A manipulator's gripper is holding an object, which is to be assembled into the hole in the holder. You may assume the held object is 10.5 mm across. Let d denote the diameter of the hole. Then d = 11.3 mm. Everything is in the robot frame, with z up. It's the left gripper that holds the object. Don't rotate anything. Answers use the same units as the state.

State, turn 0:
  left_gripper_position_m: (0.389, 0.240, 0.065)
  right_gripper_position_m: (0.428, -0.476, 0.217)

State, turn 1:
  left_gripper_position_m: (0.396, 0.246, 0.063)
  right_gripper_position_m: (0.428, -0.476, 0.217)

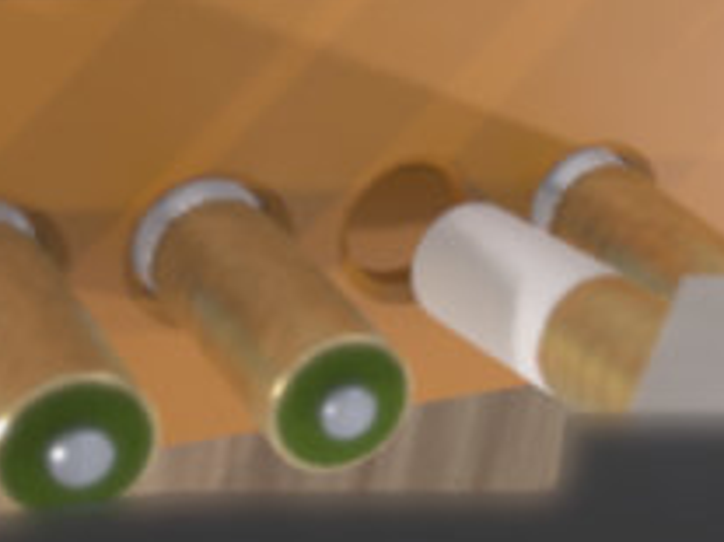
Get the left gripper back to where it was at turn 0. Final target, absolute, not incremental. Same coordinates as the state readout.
(0.389, 0.240, 0.065)
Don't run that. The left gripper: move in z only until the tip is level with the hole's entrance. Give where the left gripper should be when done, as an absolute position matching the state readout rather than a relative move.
(0.396, 0.246, 0.059)
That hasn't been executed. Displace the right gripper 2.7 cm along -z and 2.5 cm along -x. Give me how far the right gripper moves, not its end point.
(-0.025, 0.000, -0.027)
